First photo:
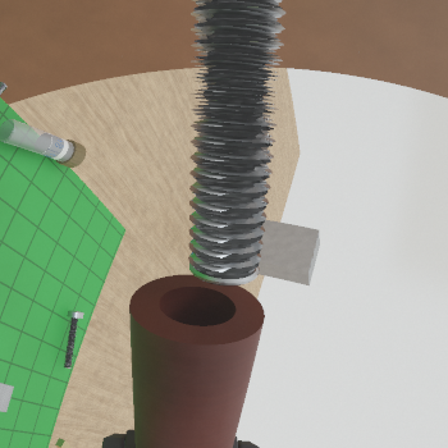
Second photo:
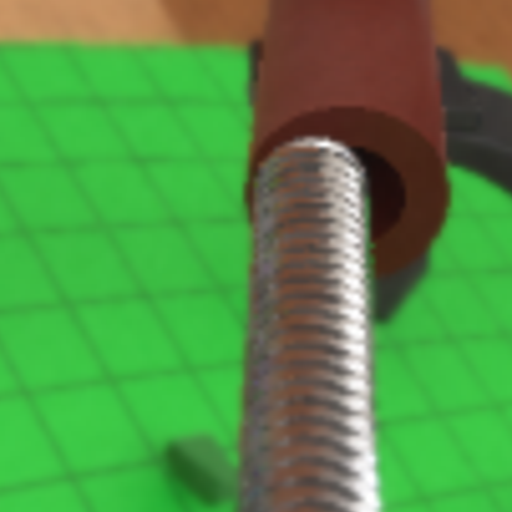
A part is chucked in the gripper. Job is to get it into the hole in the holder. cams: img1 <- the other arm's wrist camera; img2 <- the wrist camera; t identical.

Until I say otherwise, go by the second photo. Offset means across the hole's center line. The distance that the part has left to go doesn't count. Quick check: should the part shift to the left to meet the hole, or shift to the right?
It should shift to the right.

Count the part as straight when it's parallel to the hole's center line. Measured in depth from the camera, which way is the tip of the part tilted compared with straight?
Toward the camera

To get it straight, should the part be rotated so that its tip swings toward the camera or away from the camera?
Away from the camera

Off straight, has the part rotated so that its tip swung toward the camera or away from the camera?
Toward the camera

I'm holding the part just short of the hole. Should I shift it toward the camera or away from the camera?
I should shift it away from the camera.

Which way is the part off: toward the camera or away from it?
Toward the camera, 2.9 mm.

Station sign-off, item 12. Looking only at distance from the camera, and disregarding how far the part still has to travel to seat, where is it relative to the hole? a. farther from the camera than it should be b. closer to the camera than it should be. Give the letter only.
b
